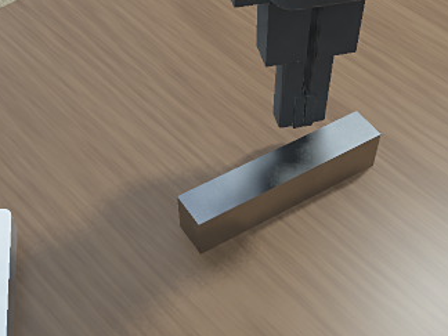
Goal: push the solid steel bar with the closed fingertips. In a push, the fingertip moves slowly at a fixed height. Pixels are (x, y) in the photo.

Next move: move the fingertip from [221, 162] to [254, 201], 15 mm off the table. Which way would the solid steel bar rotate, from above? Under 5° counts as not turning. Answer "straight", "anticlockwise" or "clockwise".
anticlockwise
